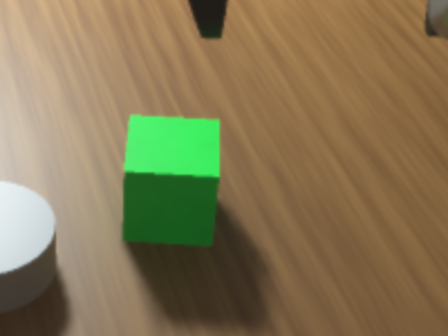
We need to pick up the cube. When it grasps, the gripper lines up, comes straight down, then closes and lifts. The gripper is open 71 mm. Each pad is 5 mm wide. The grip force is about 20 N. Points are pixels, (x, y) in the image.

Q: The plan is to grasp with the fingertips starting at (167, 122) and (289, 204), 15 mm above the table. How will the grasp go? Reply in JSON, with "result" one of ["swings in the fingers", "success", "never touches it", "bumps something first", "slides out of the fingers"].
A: {"result": "slides out of the fingers"}
